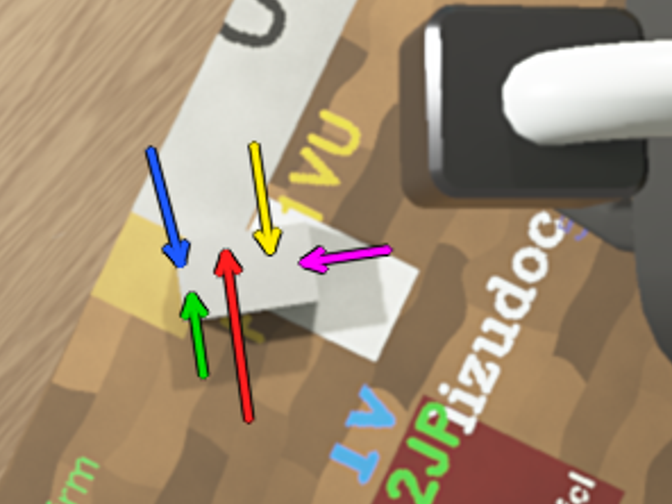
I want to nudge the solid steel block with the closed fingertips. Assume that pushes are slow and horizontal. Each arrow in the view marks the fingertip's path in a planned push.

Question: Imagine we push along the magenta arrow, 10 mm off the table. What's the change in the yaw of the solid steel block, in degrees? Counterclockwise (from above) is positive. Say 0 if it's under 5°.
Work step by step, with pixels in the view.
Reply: The push goes from (387, 249) to (304, 262).
In the view, it goes mostly left.
The center of mass is at (247, 271).
The push's line passes through the center of mass.
Pushing left, through the center of mass, slides it with almost no turn.
Answer: 0
